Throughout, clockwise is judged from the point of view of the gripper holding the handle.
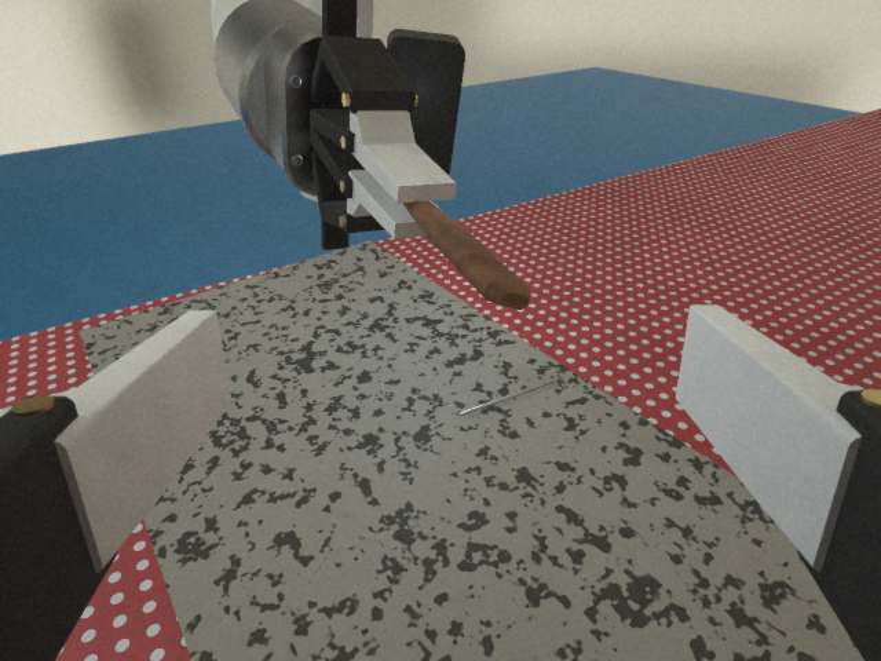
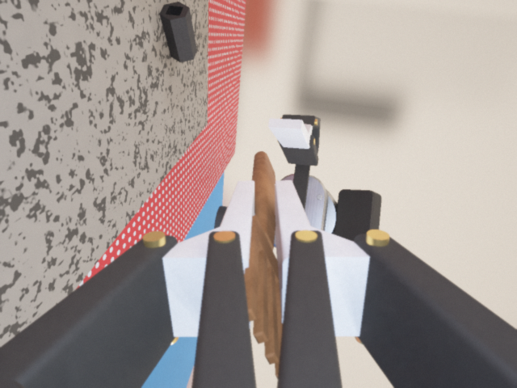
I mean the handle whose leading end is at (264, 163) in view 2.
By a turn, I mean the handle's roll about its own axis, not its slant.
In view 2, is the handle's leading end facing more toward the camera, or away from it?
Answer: away

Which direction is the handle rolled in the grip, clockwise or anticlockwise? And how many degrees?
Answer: anticlockwise, 22 degrees
